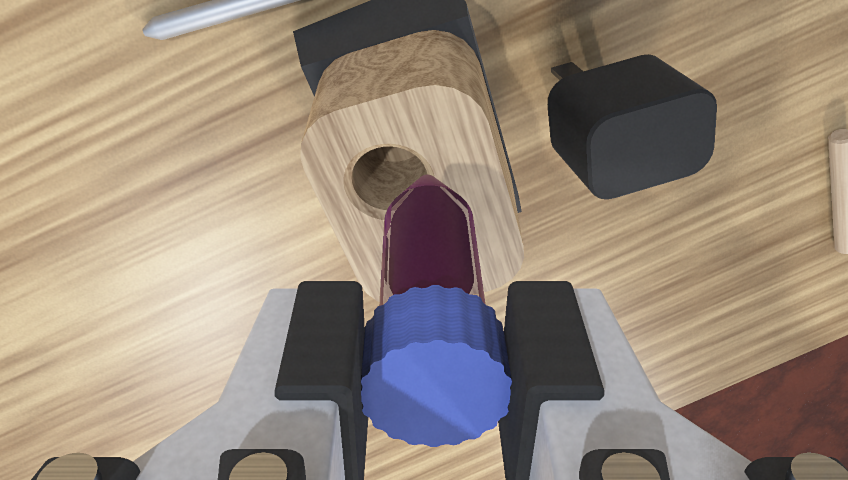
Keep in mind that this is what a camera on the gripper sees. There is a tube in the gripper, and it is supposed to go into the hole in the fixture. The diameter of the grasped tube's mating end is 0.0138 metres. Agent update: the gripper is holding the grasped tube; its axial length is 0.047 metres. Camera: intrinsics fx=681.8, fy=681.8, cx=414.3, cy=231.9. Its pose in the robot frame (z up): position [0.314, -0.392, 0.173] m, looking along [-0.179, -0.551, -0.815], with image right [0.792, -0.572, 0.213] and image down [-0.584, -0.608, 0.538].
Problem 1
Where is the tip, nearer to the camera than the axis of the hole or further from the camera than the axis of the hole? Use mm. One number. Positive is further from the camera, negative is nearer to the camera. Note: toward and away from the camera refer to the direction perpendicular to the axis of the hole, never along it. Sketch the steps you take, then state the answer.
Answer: Tip at [427, 183], hole at [389, 183]
Gap along the axis ≈ 17.8 mm
Pushed straight in, it lands at [427, 131]
Its miss has a component of 53.9 px nearer to the camera
Scale that way ≈ 4.41 px/mm
Offset = 53.9 / 4.41 = 12.2 mm
Final answer: -12.2

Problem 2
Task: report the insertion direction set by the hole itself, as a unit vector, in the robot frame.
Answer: [0.23, -0.07, -0.97]

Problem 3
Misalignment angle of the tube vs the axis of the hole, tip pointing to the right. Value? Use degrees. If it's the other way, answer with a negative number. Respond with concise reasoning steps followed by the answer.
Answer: Tip at [427, 183]
30 mm back along its center line: [431, 298]
If it were straight, that would be at [427, 308]
The difference has a component of 3.8 px to the right
At about 7.53 px/mm, that's 3.8 / 7.53 = 0.5 mm
Its back end leans asin(0.5 / 30) = 1° that way, so its tip points to the left
Final answer: -1

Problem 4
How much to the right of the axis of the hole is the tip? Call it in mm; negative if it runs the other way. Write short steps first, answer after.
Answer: Tip at [427, 183], hole at [389, 183]
Gap along the axis ≈ 17.8 mm
Pushed straight in, it lands at [427, 131]
Its miss has a component of 35.5 px to the right
Scale that way ≈ 5.15 px/mm
Offset = 35.5 / 5.15 = 6.9 mm
Final answer: 6.9

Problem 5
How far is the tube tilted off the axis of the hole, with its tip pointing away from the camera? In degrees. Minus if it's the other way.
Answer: 3

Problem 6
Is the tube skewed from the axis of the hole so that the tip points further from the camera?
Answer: Yes

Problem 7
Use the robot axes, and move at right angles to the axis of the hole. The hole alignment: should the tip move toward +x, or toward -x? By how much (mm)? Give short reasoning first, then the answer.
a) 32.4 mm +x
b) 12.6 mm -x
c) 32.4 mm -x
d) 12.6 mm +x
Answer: Move to the right ≈ -6.9 mm, along [0.76, -0.61, 0.22]
Move further from the camera ≈ 12.2 mm, along [-0.60, -0.79, -0.08]
x: -6.9 × 0.76 + 12.2 × -0.6 = -12.6 mm
Final answer: b

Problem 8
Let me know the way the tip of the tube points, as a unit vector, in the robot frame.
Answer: [0.18, -0.11, -0.98]

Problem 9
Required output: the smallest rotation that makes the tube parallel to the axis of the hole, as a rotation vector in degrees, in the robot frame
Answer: [2, -3, 1]

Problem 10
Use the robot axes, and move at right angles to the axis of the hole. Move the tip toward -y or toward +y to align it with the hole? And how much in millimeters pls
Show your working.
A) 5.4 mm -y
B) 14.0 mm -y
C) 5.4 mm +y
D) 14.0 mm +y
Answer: Move to the right ≈ -6.9 mm, along [0.76, -0.61, 0.22]
Move further from the camera ≈ 12.2 mm, along [-0.60, -0.79, -0.08]
y: -6.9 × -0.61 + 12.2 × -0.79 = -5.4 mm
Final answer: A

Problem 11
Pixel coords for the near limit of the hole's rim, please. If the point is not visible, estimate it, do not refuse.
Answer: [390, 150]

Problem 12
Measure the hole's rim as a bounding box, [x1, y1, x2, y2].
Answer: [351, 150, 427, 214]

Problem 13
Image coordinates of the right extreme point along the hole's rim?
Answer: [427, 185]

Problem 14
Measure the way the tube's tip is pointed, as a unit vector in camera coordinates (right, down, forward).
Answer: [-0.01, -0.56, 0.83]
